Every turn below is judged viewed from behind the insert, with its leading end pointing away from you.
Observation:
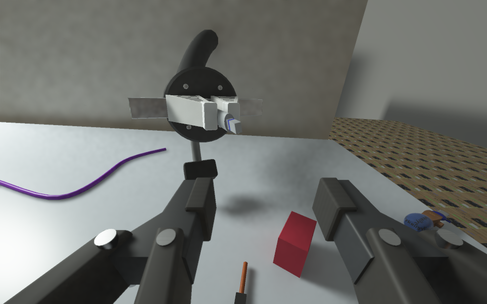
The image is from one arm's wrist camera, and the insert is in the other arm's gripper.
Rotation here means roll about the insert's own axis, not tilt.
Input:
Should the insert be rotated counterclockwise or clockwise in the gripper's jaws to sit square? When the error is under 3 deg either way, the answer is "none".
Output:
counterclockwise
